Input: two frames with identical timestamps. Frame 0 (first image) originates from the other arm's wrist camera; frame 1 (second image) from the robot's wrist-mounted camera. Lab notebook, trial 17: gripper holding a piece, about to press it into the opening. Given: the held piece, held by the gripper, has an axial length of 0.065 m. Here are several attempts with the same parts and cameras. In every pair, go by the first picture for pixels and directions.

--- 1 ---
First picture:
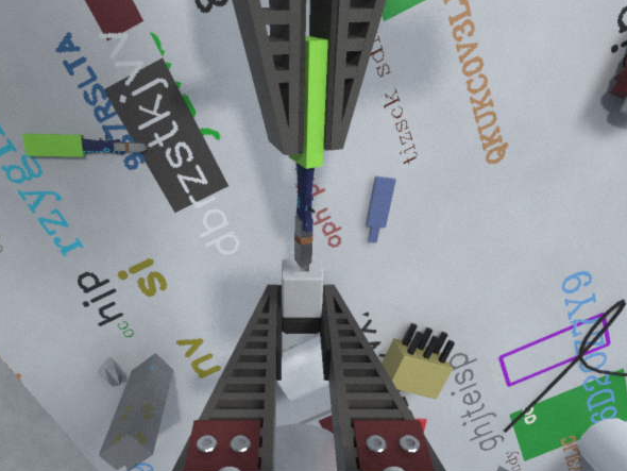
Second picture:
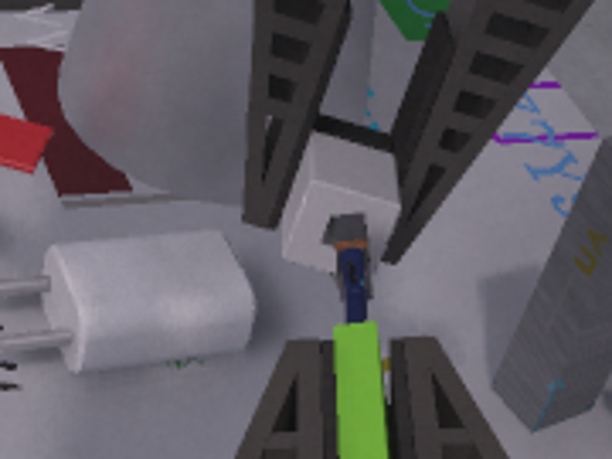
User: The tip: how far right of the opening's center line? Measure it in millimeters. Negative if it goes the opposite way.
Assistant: 0.3
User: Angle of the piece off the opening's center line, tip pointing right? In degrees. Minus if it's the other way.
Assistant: 0
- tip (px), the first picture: x=302, y=267
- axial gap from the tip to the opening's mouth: 2.8 mm

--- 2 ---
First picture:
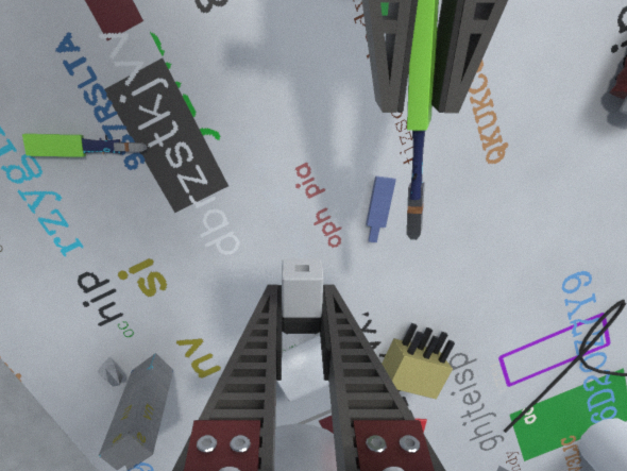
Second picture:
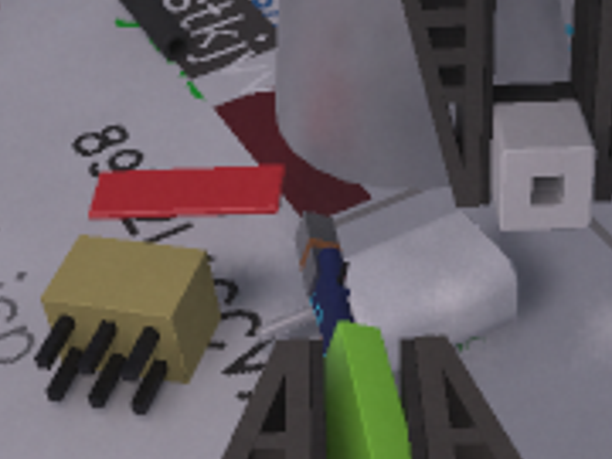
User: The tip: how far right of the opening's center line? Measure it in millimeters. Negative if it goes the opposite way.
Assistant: 34.9
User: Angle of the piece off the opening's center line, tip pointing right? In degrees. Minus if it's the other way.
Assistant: 6
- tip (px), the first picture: x=413, y=238
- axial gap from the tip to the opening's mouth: 13.3 mm

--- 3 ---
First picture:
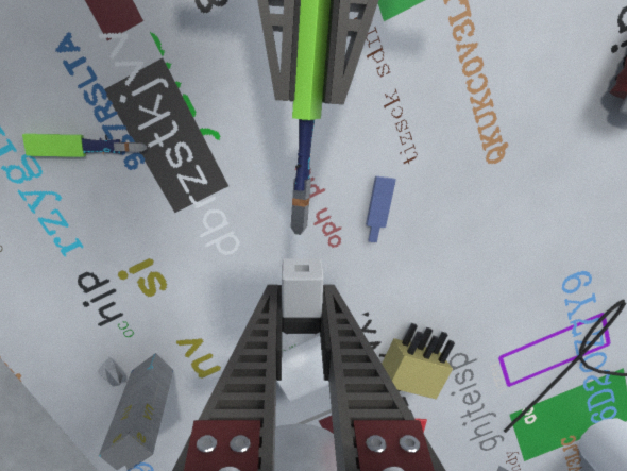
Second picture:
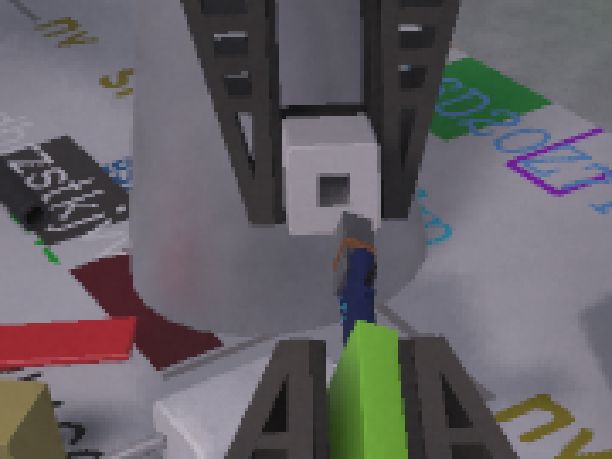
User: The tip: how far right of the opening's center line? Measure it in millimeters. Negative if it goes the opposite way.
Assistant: -1.4
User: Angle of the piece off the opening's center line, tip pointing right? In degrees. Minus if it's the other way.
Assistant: -3
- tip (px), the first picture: x=298, y=233
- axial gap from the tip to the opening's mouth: 12.7 mm

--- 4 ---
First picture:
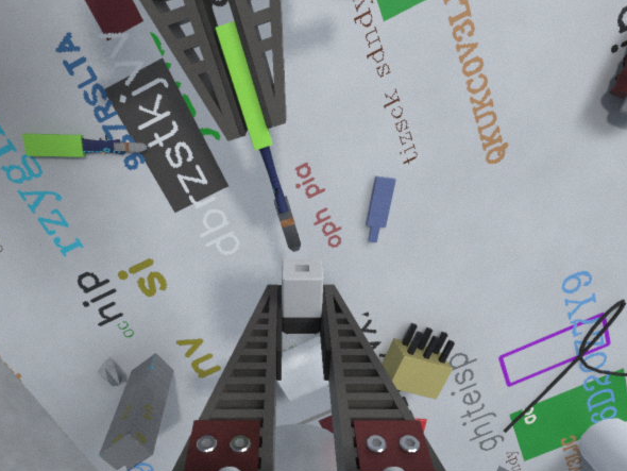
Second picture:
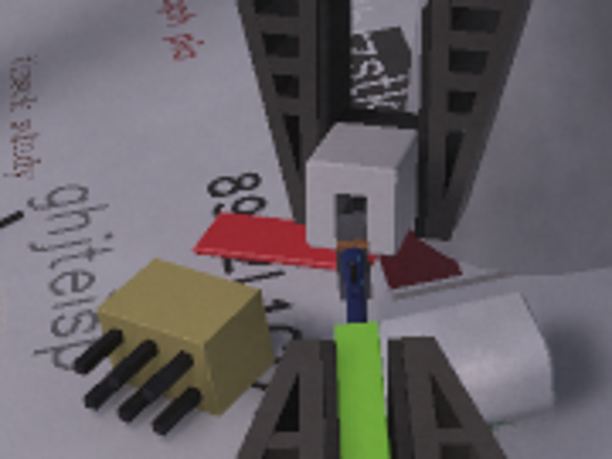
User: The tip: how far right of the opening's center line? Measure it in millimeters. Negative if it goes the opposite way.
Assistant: -2.0
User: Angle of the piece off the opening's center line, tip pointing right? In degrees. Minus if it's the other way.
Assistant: 17
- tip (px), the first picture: x=296, y=250
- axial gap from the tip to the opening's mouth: 8.1 mm
